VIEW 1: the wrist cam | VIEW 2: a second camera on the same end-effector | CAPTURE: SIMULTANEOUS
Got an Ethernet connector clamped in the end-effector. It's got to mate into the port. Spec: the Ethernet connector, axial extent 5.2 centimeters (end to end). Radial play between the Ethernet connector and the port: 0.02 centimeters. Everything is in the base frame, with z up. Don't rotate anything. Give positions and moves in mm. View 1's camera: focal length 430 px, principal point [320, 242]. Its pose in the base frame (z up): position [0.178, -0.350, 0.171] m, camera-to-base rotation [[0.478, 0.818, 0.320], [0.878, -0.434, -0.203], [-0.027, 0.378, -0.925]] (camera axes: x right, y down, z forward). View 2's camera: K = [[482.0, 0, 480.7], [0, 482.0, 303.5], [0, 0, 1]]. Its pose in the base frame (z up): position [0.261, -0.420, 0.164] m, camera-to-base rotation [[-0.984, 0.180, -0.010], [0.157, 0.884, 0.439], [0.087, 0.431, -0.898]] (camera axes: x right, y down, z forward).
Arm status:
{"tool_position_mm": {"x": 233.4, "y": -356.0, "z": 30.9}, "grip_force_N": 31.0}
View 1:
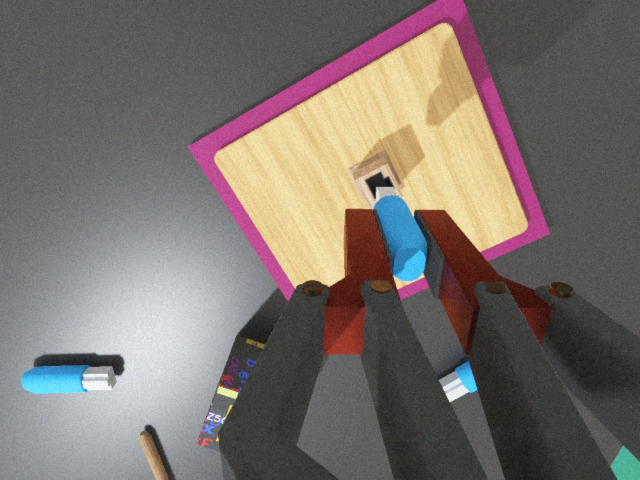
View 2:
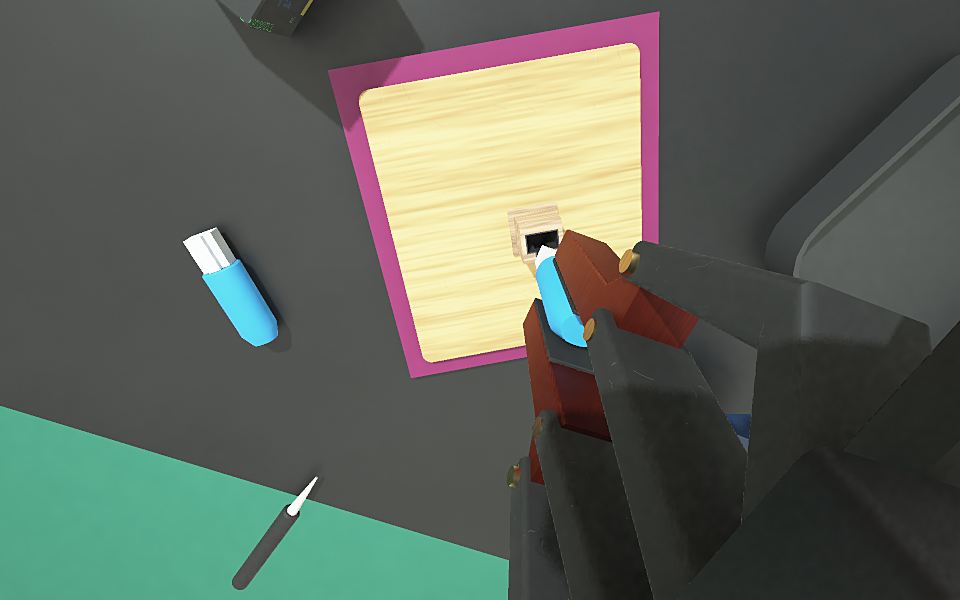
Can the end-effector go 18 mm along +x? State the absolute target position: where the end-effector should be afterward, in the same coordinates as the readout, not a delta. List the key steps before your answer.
Now at {"x": 233.4, "y": -356.0, "z": 30.9}
Move by {"x": 18.0, "y": 0.0, "z": 0.0}
x: 233.4 + 18.0 = 251.4
y: -356.0 + 0.0 = -356.0
z: 30.9 + 0.0 = 30.9
So: {"x": 251.4, "y": -356.0, "z": 30.9}
